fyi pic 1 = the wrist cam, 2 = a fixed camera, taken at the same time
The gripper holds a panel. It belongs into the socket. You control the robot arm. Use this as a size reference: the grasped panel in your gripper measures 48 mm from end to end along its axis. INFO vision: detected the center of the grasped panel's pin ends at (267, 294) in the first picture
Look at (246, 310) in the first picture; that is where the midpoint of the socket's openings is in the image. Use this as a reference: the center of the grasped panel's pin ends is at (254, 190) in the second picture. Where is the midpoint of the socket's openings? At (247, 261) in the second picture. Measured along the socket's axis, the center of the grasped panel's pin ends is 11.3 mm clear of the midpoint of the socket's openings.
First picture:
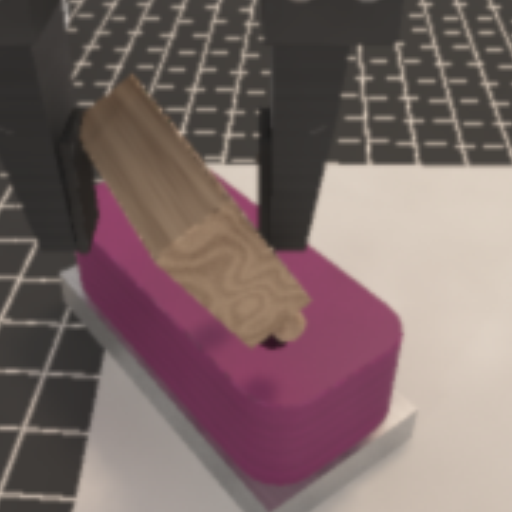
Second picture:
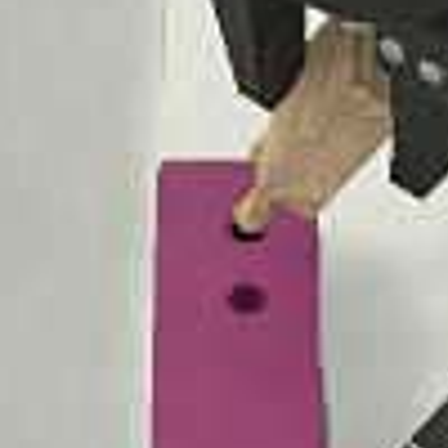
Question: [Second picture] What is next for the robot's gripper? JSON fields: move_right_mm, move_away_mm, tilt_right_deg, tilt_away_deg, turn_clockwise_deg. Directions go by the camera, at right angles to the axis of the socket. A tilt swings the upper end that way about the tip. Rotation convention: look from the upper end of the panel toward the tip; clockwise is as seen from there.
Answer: {"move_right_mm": -1.6, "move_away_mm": -8.4, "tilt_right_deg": -31, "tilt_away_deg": -1, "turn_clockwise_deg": -10}

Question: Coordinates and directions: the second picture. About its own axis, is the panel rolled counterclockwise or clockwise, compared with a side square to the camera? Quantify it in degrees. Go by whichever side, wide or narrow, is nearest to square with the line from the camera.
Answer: Counterclockwise, 20°

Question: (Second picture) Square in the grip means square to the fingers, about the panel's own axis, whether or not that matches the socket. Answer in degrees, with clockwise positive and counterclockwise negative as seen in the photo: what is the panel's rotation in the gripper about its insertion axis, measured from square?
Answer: -32°

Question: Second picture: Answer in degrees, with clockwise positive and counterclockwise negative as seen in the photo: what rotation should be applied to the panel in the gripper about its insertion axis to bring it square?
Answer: +32°

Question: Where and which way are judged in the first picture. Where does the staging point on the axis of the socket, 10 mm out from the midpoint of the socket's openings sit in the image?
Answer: (246, 274)

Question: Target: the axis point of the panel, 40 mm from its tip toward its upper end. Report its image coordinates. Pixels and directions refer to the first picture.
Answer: (168, 187)

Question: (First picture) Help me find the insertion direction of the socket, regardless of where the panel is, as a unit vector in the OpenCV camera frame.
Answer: [-0.02, 0.79, 0.61]

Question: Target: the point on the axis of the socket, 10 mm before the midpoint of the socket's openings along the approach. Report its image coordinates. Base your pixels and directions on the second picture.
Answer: (246, 228)

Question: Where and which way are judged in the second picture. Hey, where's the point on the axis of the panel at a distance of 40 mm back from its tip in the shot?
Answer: (366, 67)

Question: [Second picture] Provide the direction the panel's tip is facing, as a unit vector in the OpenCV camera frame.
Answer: [-0.55, 0.58, 0.60]

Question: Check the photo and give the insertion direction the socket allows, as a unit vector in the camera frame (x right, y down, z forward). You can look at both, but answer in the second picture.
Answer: [-0.04, 0.66, 0.75]

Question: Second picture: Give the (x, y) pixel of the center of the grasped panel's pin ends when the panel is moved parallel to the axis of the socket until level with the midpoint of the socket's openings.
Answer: (255, 227)

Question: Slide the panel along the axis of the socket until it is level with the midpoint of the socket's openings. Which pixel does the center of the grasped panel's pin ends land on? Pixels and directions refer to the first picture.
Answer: (265, 336)
